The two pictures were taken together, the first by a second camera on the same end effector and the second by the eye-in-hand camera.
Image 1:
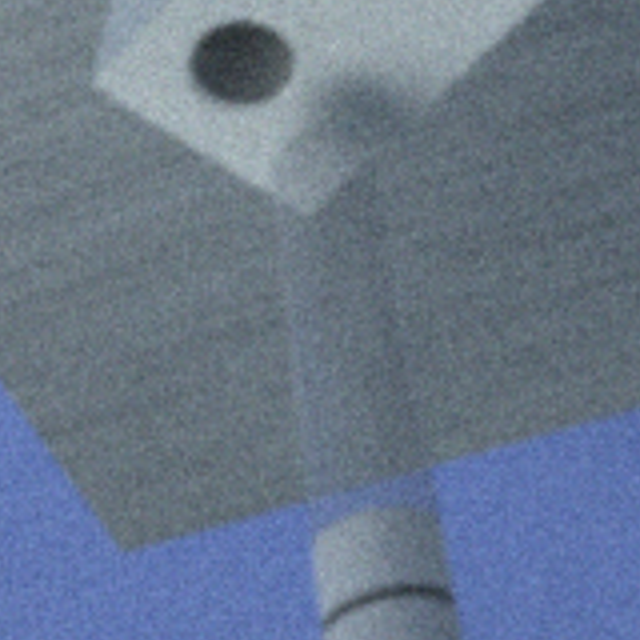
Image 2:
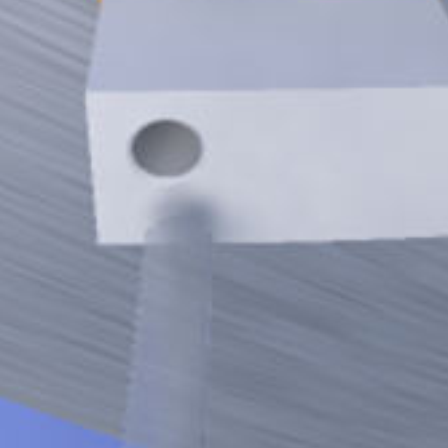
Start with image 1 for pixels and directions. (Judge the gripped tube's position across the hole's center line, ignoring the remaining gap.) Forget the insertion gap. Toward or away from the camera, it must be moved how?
Toward the camera
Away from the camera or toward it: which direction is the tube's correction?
Toward the camera.
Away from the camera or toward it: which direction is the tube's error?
Away from the camera.
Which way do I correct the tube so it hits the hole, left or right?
left
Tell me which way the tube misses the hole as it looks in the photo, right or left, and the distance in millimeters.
Right, 9.0 millimeters
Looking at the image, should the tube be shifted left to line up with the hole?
Yes
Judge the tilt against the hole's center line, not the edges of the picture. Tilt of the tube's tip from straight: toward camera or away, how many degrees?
Toward, 9°
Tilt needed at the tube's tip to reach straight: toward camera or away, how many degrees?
Away, 9°
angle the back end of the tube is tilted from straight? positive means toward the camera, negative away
-9°
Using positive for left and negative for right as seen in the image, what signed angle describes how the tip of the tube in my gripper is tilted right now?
7°
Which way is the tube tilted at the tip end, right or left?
Left
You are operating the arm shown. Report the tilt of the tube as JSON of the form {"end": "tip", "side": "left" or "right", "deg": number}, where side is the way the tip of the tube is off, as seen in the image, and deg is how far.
{"end": "tip", "side": "left", "deg": 7}
